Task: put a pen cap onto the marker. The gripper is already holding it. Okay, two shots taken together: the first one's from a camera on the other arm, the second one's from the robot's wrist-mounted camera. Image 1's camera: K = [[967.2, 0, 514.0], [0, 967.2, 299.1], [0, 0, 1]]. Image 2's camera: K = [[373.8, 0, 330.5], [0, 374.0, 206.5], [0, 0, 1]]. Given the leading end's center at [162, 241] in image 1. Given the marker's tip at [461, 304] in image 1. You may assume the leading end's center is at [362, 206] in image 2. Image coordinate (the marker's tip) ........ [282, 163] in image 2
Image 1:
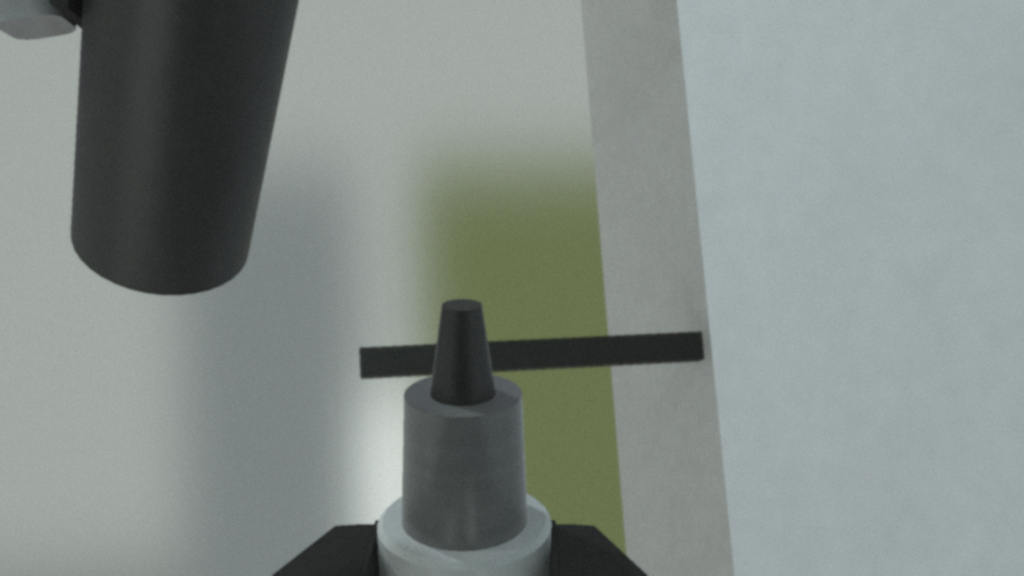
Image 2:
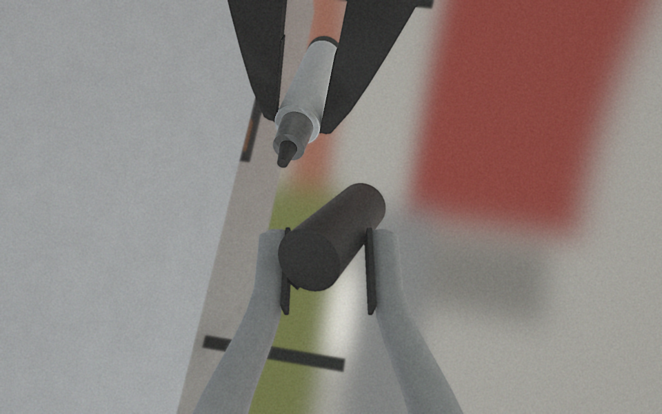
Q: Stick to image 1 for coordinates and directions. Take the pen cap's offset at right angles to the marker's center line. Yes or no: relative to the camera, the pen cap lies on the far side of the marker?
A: Yes

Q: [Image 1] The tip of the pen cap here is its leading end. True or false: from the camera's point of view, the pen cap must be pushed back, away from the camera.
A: False

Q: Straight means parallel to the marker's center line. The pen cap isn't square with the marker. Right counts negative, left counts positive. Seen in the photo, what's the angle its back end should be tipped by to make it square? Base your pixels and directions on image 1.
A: 13°

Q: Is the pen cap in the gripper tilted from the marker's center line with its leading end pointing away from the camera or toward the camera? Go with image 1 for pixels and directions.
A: away
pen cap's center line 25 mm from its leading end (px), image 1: [189, 29]
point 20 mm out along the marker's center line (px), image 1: [459, 105]
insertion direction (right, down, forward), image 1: [0.00, 0.96, 0.29]
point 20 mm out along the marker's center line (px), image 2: [267, 202]
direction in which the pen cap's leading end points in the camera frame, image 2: [0.38, -0.31, 0.87]
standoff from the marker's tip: 5.1 mm
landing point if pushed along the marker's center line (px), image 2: [363, 196]
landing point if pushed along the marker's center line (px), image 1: [167, 286]

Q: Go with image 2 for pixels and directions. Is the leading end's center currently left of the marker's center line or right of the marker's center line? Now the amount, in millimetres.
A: right, 32.3 mm

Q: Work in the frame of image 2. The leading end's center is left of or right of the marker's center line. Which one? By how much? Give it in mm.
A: right, 32.3 mm
